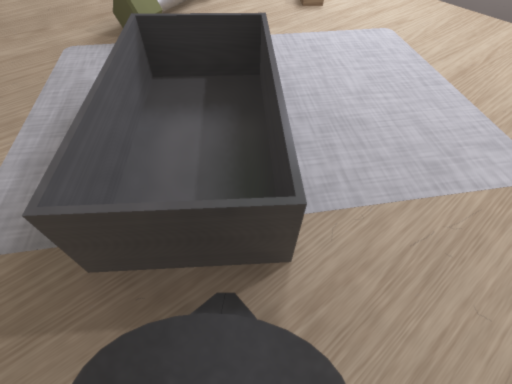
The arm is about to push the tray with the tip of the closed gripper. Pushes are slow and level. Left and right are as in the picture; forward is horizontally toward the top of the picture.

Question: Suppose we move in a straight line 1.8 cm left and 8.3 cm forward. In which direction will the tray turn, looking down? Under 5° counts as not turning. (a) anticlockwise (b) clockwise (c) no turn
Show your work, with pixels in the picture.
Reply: The push goes from (226, 308) to (207, 173).
In the picture, it goes mostly up.
The center of mass is at (197, 124). Projected to the push's height, it's at (199, 130).
The push's line passes through the center of mass.
Pushing up, through the center of mass, slides it with almost no turn.
Answer: c
